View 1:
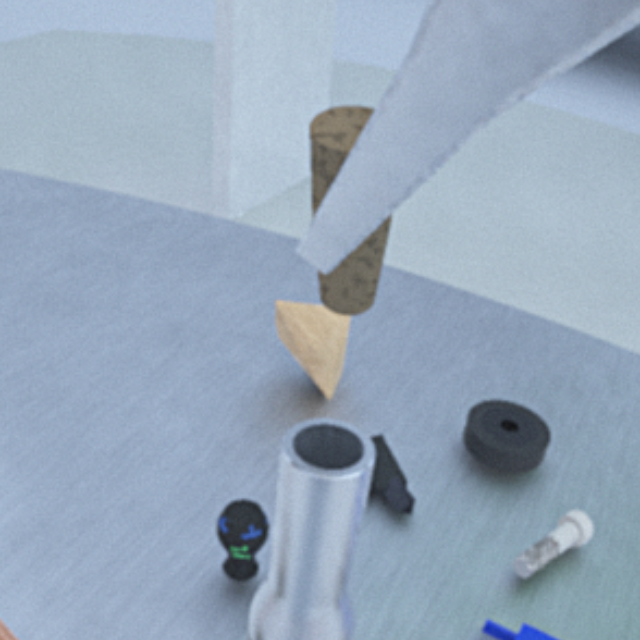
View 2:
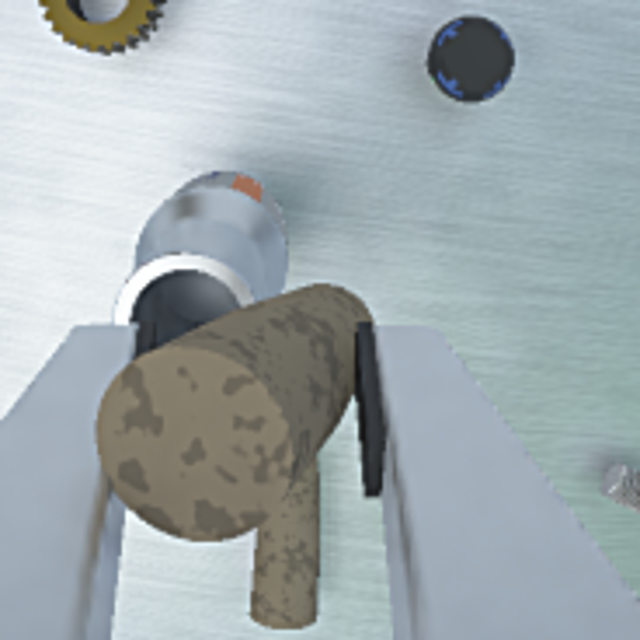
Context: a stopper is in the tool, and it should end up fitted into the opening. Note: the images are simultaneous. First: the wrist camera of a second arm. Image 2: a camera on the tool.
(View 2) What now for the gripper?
Swing the stopper's rear end 17° right, pivoting on its tip. Move the stopper 18.6 mm left and 4.5 mm down in the image. Then guide it straight in.
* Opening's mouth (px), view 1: [328, 446]
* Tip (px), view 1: [347, 296]
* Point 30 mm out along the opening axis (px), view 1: [343, 333]
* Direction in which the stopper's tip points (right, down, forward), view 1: [0.08, 0.53, 0.84]
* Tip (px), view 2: [324, 335]
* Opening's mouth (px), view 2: [186, 325]
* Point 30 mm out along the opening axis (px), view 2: [167, 372]
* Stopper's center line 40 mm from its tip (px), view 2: [211, 431]
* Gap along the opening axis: 28.8 mm
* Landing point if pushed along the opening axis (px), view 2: [315, 295]
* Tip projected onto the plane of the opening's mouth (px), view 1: [334, 398]
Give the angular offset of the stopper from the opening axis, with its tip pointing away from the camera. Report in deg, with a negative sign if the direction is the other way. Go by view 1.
+16
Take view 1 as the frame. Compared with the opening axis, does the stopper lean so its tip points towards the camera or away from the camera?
Away
